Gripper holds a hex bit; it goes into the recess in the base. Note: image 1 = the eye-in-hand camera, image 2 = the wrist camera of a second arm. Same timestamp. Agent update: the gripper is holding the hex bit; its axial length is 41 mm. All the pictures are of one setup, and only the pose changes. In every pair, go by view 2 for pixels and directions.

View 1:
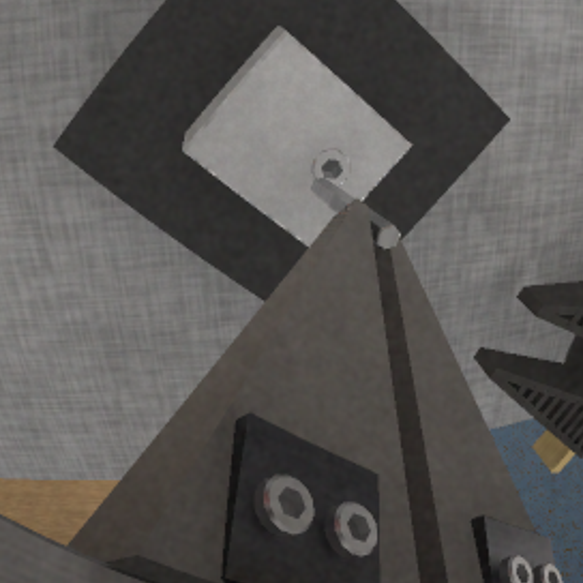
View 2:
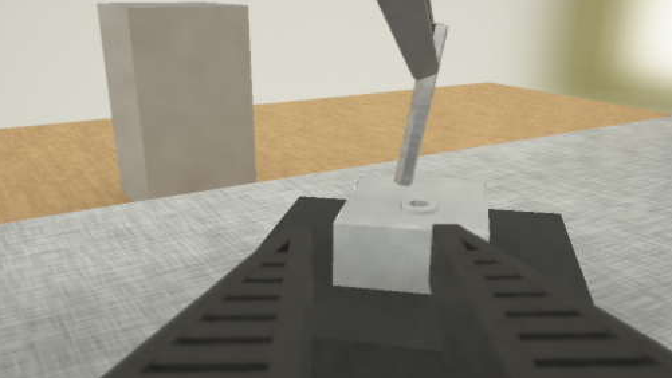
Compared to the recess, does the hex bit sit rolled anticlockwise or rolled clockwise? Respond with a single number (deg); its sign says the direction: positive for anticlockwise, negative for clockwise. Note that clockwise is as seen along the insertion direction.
19
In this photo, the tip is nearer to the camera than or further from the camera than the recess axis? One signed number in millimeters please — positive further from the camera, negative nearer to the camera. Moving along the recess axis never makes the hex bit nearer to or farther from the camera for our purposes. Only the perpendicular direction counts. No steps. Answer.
2
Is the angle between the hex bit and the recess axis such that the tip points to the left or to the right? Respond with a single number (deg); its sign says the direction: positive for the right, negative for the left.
-9
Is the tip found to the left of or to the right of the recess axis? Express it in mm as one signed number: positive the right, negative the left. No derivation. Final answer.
-5
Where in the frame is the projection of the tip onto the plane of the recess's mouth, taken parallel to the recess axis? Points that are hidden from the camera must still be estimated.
x=401, y=201

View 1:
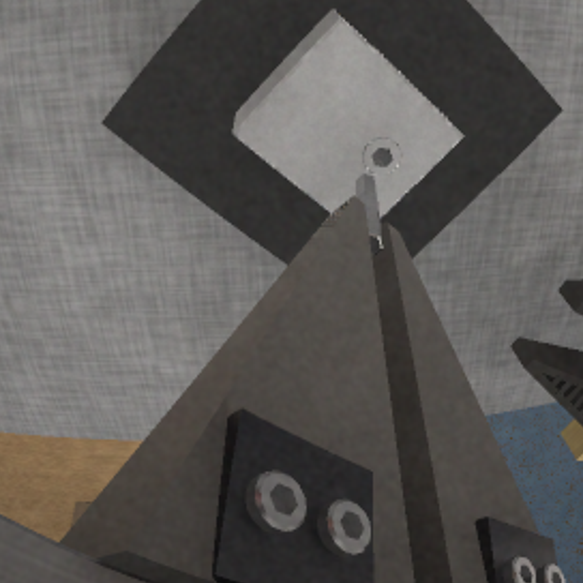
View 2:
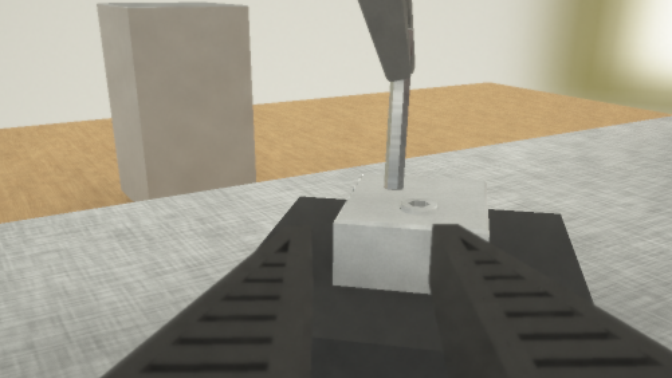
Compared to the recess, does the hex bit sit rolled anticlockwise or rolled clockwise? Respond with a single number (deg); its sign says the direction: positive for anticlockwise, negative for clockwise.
-3
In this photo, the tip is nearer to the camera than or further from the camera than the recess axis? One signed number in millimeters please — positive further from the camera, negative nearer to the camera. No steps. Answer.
0
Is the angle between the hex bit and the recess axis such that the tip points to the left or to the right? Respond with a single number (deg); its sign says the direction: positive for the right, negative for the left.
-1
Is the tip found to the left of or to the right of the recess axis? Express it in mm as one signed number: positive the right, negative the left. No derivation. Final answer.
-7
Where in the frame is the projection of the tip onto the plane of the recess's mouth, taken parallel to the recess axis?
x=392, y=202

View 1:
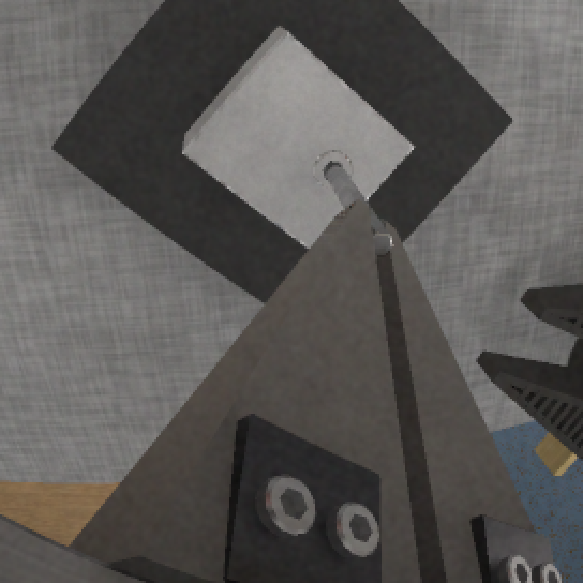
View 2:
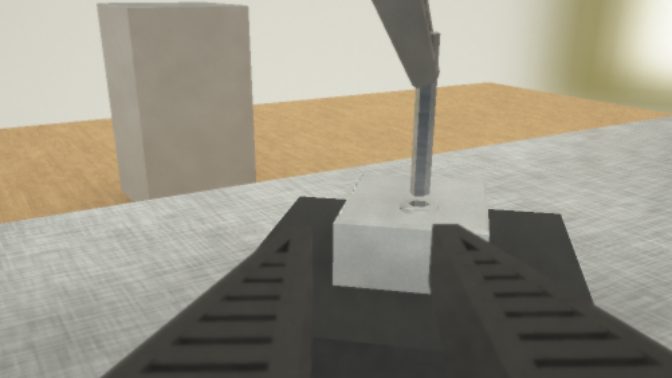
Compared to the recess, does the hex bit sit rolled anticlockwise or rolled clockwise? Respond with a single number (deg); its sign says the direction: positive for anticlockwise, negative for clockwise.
0
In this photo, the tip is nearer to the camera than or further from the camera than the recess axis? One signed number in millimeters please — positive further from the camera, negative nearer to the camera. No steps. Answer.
0
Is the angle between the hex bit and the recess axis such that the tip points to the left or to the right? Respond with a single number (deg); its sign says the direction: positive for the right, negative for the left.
0
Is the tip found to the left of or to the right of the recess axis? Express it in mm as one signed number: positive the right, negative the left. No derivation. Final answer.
0
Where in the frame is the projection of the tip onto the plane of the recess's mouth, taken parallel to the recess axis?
x=419, y=203

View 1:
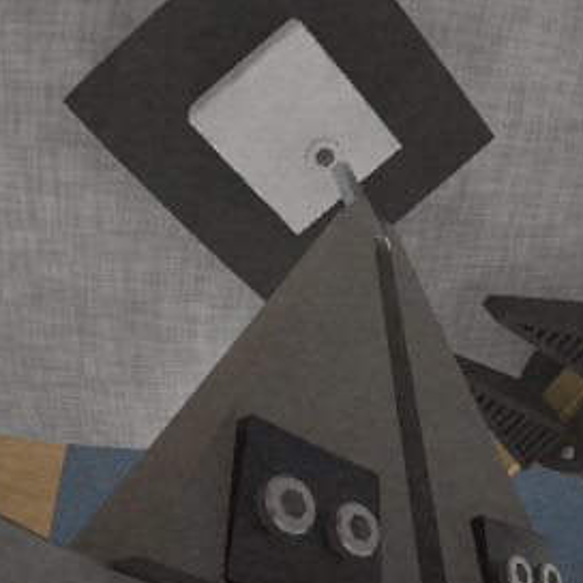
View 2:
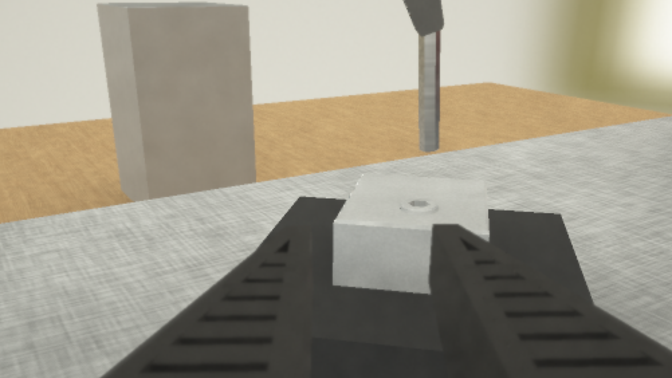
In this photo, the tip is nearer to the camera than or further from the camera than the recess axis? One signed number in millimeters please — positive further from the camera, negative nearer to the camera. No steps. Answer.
0
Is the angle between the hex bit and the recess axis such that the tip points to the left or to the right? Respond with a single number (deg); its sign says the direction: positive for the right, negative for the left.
3
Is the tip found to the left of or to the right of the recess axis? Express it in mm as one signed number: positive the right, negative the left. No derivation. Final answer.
2
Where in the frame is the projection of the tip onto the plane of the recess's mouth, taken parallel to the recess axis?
x=425, y=204
